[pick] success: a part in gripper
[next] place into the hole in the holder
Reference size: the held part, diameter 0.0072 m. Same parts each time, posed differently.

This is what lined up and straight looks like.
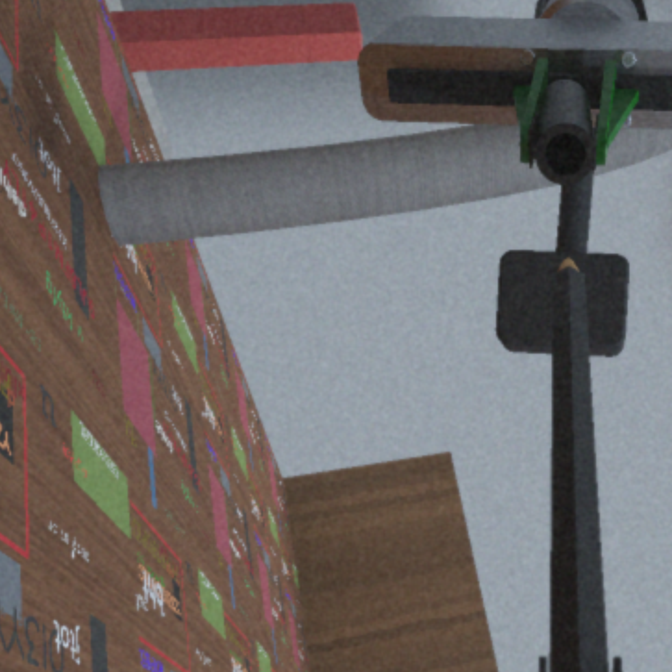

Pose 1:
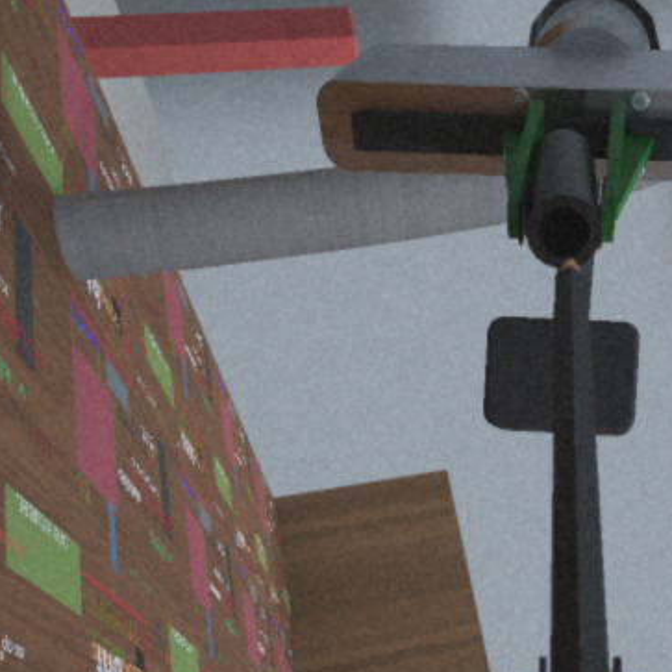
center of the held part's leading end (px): [570, 257]
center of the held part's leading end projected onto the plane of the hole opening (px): [569, 238]
